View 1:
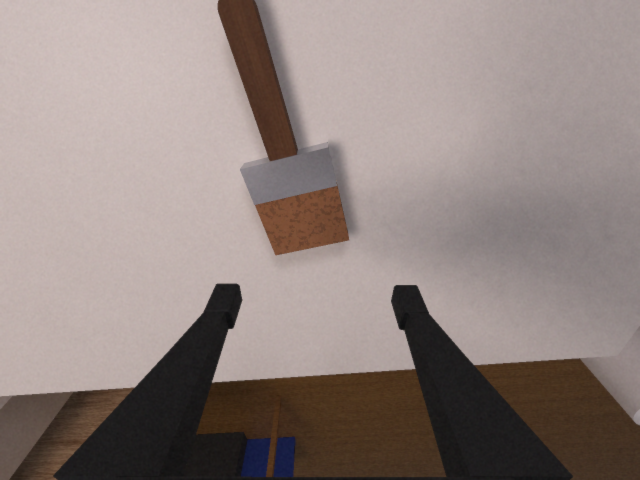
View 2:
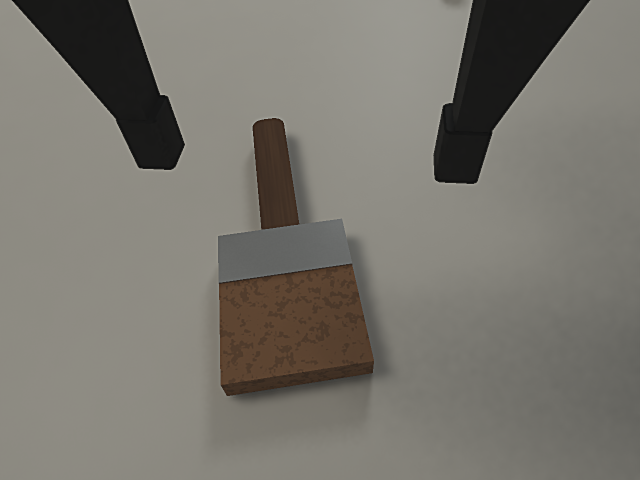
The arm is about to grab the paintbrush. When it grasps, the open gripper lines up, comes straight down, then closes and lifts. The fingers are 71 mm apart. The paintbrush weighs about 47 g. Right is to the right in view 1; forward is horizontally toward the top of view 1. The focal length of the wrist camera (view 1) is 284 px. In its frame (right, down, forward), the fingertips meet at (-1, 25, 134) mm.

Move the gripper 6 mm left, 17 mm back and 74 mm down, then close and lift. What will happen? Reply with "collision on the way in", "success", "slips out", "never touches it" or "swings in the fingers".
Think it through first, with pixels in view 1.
Open fingertips: (260, 239) and (358, 240)
Their height above the table: 18 mm
Way in: clear.
Between the pads: nothing. They close 6 mm short of it.
Answer: never touches it
